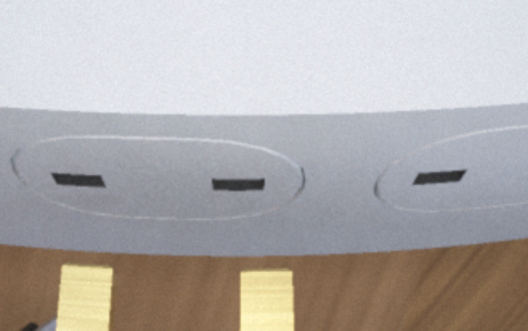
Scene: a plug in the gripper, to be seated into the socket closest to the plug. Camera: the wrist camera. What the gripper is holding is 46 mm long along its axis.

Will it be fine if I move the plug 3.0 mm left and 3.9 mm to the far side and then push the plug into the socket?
Yes. It's already straight, so go ahead.
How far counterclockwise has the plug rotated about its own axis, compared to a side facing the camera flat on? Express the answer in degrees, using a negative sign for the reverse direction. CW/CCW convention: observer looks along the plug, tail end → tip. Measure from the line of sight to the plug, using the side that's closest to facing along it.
4
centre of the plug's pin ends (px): (177, 271)
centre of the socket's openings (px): (157, 183)
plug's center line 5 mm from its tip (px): (175, 308)
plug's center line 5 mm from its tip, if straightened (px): (175, 308)
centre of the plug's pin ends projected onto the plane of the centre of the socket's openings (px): (180, 175)
